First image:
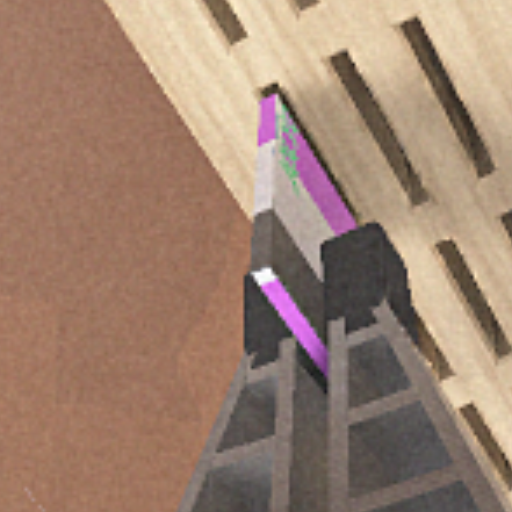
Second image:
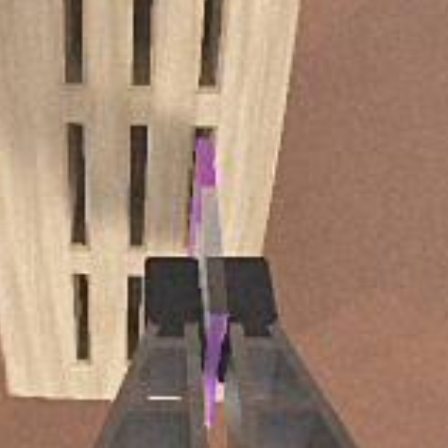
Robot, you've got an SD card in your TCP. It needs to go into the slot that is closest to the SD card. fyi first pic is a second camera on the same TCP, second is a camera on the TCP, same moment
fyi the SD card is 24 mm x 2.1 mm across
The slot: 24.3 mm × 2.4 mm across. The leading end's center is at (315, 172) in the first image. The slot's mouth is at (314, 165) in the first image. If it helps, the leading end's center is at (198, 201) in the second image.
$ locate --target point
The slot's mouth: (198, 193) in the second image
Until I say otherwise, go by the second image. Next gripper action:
It's lined up and straight, so slide it straight in.
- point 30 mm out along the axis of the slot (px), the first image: (318, 330)
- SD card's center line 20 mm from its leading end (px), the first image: (318, 276)
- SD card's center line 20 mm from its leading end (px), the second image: (205, 303)
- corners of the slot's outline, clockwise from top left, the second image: (195, 129), (212, 129), (200, 250), (185, 250)
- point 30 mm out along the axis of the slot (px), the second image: (209, 352)
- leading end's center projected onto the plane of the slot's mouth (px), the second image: (198, 194)
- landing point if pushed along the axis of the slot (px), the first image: (314, 164)

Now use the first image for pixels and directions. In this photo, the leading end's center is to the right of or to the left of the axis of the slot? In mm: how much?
0.0 mm

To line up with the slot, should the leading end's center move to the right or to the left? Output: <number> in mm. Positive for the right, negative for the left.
0.0

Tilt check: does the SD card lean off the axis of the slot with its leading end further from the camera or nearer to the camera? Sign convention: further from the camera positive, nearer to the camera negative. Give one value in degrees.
0
